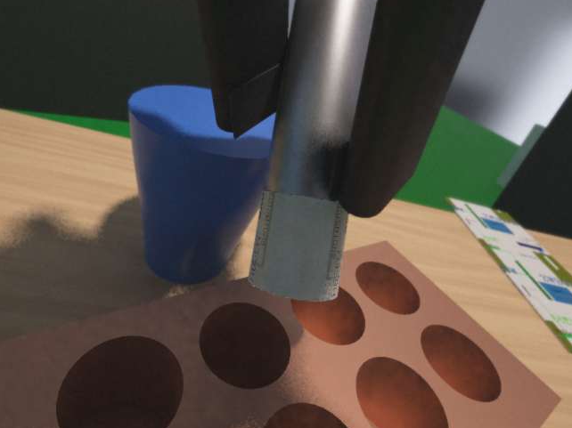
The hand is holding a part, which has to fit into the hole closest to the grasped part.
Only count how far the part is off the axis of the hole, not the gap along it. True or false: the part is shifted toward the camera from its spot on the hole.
False
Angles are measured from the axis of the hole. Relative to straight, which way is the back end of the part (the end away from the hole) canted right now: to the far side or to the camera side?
Far side
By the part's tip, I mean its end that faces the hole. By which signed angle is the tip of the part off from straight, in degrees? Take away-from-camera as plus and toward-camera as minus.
-29.8°
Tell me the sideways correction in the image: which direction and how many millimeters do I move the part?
Left, 5 mm
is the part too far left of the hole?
no
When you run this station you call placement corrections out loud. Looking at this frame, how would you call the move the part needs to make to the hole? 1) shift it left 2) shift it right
1
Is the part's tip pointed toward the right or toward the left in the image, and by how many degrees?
Toward the right, 13.4°
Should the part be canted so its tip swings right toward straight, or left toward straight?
Left
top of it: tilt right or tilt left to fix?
right
